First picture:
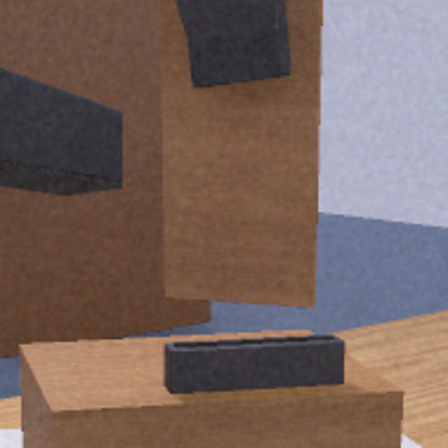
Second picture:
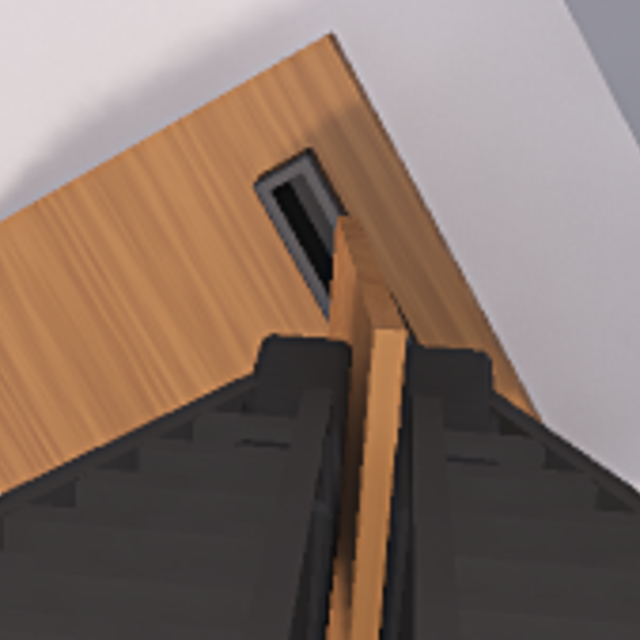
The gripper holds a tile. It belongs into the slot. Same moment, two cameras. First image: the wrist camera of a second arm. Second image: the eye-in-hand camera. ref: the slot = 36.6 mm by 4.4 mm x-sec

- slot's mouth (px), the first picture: (254, 341)
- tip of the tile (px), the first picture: (238, 301)
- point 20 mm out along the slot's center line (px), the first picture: (256, 253)
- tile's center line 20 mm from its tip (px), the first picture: (238, 214)
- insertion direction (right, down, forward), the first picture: [0.02, 0.97, 0.25]
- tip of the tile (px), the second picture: (336, 367)
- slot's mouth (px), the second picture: (361, 317)
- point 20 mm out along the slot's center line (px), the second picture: (359, 348)
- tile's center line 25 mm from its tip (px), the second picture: (345, 415)
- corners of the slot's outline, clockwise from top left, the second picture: (269, 190), (302, 172), (450, 440), (417, 457)
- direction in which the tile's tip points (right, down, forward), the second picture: [0.00, -0.24, 0.97]
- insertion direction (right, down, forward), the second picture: [0.06, -0.24, 0.97]
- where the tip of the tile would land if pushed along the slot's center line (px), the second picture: (337, 353)
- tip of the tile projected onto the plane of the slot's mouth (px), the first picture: (237, 337)
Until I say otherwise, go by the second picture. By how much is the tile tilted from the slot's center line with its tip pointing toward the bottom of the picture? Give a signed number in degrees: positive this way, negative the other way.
0
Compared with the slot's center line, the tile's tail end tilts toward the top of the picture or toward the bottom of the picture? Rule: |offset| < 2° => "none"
none
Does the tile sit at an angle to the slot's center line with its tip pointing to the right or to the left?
left
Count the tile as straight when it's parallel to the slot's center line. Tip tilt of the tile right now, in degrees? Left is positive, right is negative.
+3°
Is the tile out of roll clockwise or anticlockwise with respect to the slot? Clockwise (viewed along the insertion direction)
clockwise
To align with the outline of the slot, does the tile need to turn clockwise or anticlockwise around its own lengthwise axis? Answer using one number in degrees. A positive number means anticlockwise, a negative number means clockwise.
33
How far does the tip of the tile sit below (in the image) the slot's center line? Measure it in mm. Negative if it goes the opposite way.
4.4
